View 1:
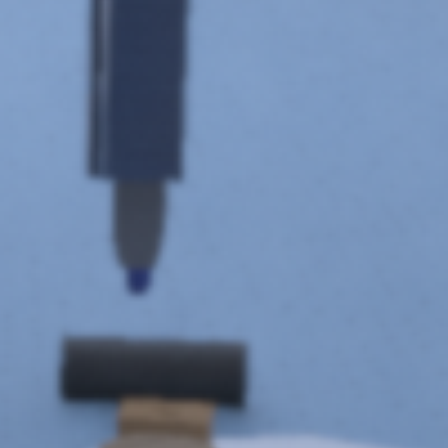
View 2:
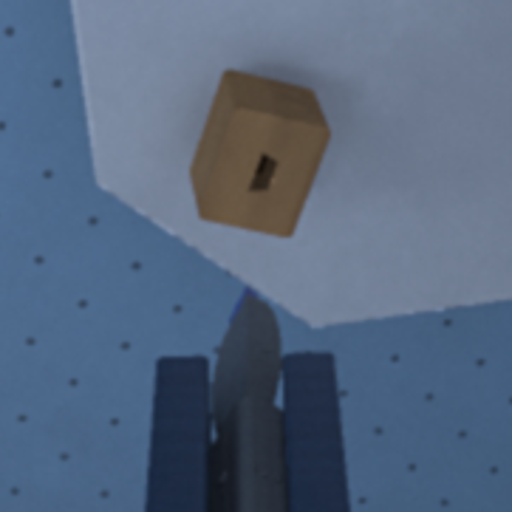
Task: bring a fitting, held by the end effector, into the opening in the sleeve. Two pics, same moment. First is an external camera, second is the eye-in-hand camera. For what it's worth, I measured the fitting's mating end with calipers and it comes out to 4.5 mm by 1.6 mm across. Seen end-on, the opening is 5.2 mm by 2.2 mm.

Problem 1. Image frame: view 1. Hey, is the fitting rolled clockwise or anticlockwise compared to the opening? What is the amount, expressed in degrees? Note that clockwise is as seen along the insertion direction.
7° clockwise
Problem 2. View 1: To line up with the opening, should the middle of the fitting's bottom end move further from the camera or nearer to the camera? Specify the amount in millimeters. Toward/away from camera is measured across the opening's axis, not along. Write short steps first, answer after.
View 1: tip at x=136, y=296, opening at x=165, y=411
View 2: tip at x=245, y=296, opening at x=264, y=174
Let g be the gap along the axis, d the offset away from view 1's camera, and s the offset to the right in view 1
s ≈ -5.5 mm
In view 1 it looks 18.8 mm out along the axis: 0.97 g + 0.26 d = 18.8
In view 2 it looks -5.8 mm across the axis (right is positive): -0.89 d + 0.45 s = -5.8
Solving: g = 18.4 mm, d = 3.7 mm
Answer: 3.7 mm nearer
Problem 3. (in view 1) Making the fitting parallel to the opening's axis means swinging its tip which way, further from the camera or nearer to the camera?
further
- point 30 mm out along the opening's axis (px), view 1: x=172, y=232
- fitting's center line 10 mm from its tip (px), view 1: x=138, y=234
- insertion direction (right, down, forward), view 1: [0.00, 0.94, 0.33]
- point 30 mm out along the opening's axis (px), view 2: x=307, y=315
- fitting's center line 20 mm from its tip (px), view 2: x=246, y=405
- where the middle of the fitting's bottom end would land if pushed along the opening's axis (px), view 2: x=224, y=211
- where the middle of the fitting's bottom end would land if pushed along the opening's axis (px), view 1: x=132, y=405
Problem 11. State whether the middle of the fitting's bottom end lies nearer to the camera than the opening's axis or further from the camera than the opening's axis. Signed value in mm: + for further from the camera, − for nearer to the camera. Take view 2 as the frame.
3.4
